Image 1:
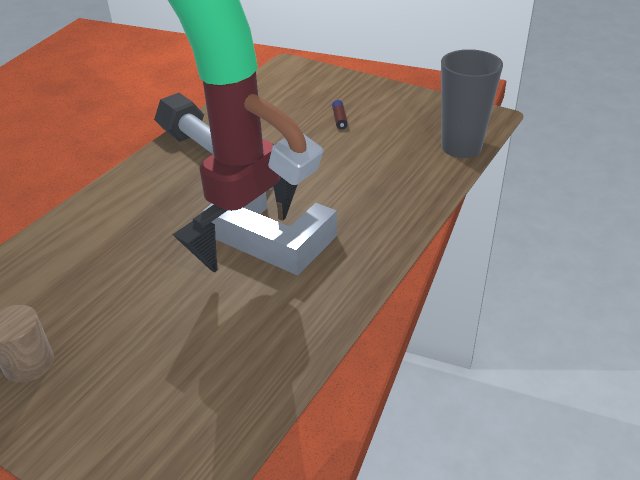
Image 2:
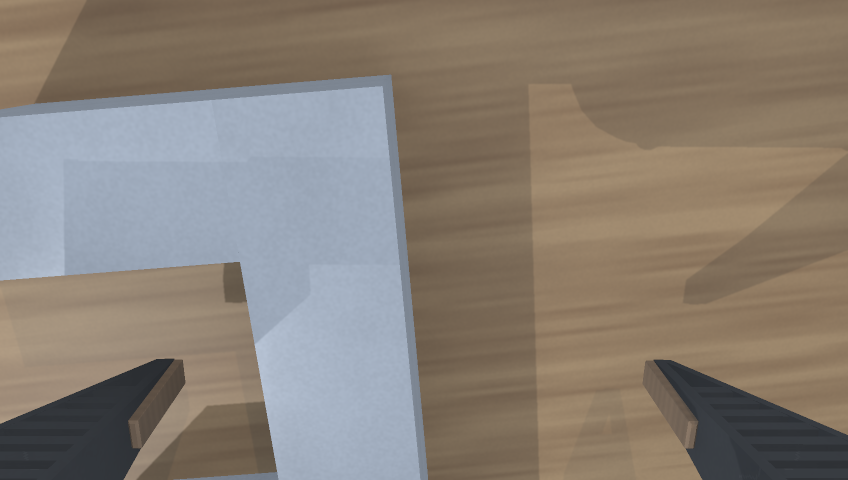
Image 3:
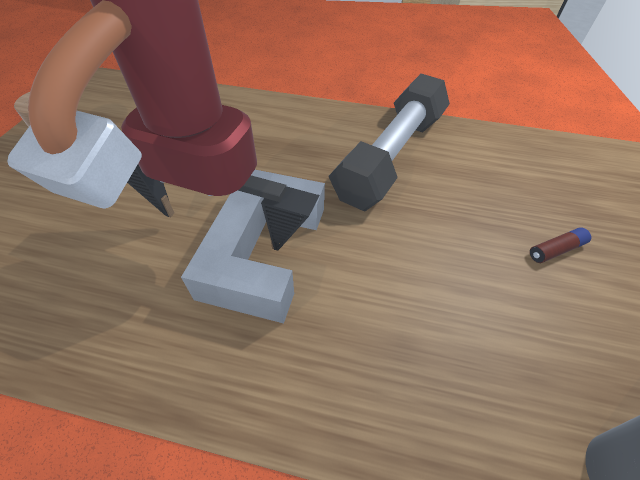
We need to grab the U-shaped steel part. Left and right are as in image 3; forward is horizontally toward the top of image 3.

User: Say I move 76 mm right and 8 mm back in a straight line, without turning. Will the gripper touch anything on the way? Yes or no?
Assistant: Yes
